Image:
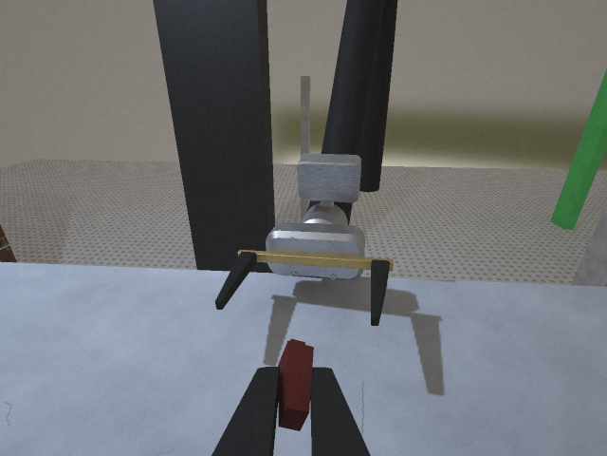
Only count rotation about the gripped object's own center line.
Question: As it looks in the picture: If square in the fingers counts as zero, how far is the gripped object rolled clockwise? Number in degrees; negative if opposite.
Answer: 18.2
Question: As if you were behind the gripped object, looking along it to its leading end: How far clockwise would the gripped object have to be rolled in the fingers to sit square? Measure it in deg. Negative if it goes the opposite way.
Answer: -18.2
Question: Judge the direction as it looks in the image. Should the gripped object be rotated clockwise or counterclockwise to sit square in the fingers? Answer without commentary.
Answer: counterclockwise
